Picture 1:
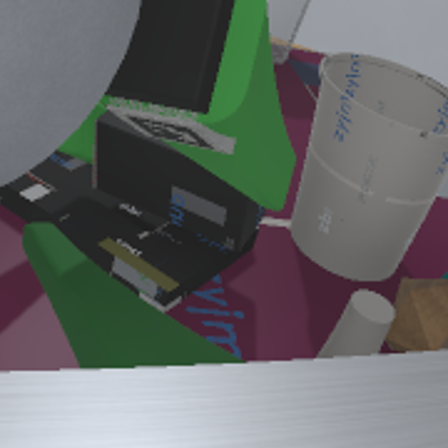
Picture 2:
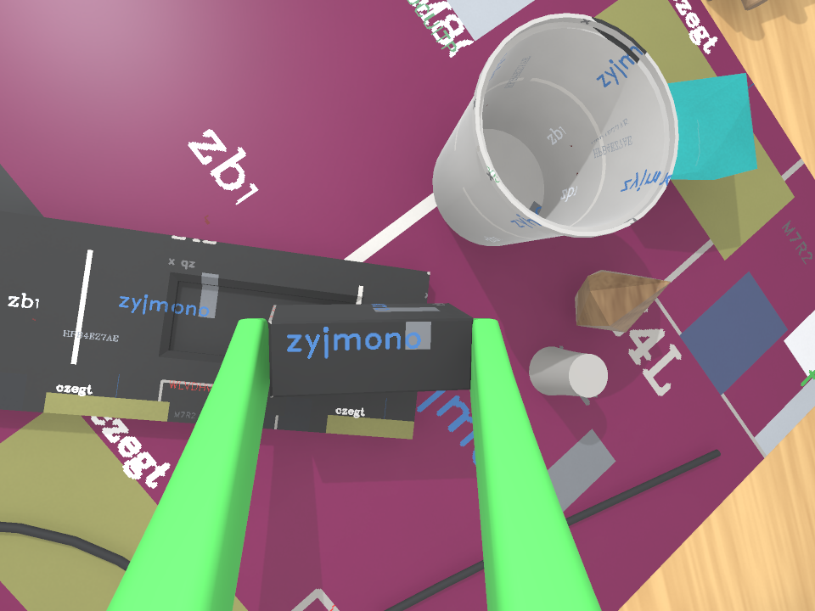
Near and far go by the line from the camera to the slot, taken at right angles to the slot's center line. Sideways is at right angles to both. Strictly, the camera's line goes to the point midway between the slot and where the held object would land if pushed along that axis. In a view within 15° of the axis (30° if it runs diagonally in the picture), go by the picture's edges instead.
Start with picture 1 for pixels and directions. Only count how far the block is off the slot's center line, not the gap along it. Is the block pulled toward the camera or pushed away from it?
pulled

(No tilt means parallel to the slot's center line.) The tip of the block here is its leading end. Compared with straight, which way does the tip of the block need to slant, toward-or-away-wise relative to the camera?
Toward the camera

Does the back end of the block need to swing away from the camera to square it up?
Yes

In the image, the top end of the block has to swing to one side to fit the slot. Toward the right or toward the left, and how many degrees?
Toward the right, 7°

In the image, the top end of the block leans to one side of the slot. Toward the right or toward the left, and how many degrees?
Toward the left, 7°

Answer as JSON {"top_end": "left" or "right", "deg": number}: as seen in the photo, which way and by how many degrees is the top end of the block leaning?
{"top_end": "left", "deg": 7}

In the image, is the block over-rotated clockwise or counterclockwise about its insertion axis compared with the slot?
counterclockwise

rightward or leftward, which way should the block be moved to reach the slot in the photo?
leftward
